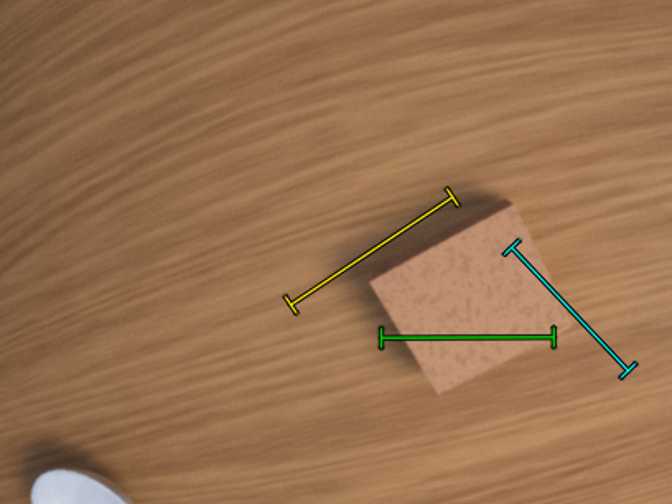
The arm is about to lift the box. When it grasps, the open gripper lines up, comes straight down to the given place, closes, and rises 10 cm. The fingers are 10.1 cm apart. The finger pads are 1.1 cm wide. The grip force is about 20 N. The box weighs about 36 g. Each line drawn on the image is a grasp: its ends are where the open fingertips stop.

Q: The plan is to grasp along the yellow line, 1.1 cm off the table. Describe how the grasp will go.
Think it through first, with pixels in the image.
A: Open fingertips: (290, 304) and (452, 197)
Way in: clear.
Between the pads: nothing. They close 0.5 cm to the side of it.
Answer: The fingers miss it, and close on air.
